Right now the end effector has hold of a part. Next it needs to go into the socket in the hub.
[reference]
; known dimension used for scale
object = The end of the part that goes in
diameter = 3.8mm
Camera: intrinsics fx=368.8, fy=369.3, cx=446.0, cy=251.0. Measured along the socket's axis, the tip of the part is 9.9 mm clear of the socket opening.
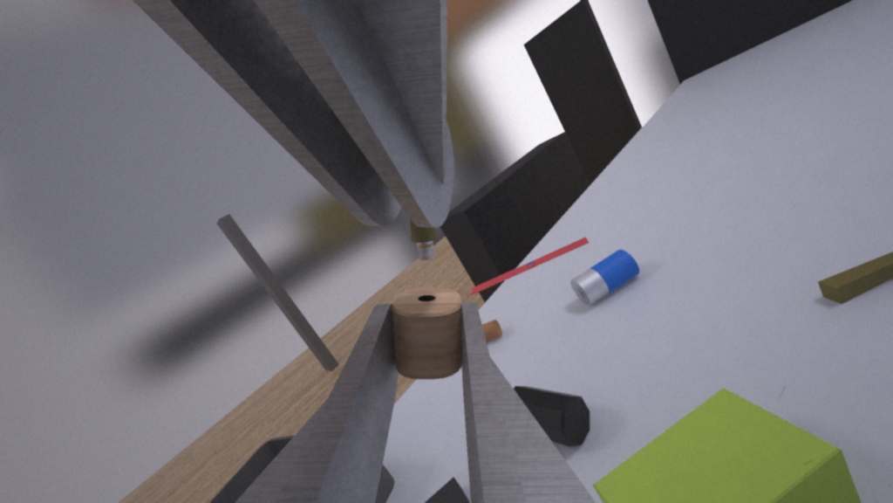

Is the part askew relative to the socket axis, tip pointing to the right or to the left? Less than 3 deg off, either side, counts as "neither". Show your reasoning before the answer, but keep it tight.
Tip at (426, 257)
10 mm back along its center line: (421, 216)
If it were straight, that would be at (425, 215)
The difference has a component of 4.0 px to the left
At about 4.37 px/mm, that's 4.0 / 4.37 = 0.9 mm
Its tail end leans asin(0.9 / 10) = 5° that way, so its tip points to the right
So: right
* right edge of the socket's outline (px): (435, 297)
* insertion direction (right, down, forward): [0.02, 0.97, 0.25]
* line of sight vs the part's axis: 71 deg
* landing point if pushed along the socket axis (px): (428, 296)
